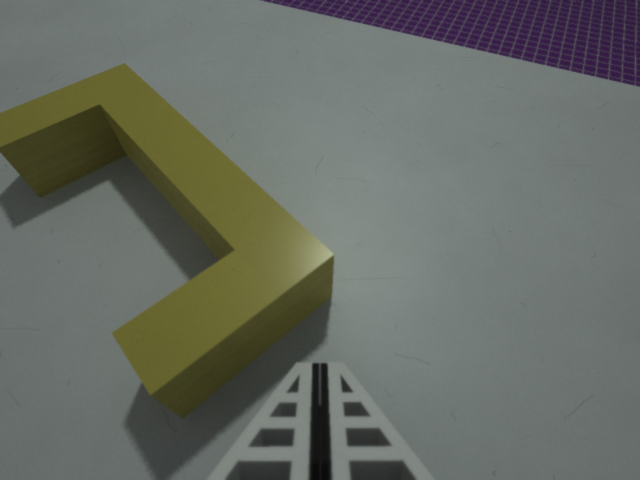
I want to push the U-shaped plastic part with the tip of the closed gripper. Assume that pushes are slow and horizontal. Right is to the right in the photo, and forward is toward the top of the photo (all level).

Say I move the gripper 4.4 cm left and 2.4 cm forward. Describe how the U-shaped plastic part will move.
It slides, and turns clockwise by about 10° (seen from above).
